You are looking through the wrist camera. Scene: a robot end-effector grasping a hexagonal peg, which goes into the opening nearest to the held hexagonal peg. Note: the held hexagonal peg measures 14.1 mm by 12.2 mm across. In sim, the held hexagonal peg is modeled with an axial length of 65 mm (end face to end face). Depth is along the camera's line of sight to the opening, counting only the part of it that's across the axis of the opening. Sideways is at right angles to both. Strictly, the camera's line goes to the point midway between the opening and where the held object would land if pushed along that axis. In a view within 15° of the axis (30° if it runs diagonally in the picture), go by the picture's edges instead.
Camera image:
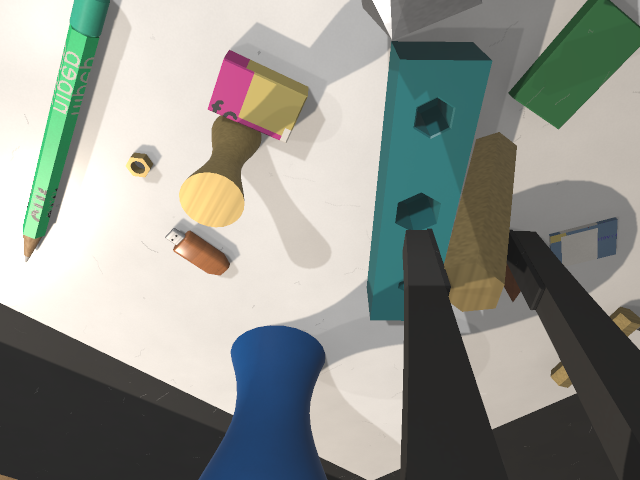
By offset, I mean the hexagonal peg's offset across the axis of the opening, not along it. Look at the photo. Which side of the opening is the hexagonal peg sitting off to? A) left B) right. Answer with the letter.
B
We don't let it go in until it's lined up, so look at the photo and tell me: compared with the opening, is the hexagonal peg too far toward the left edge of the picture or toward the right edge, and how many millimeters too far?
Toward the right edge, 10.7 mm
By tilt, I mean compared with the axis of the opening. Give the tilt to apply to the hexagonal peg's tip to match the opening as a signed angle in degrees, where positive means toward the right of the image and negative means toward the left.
-17°
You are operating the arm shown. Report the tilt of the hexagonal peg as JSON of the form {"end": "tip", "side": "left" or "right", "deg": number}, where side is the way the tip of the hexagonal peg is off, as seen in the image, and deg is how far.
{"end": "tip", "side": "right", "deg": 17}
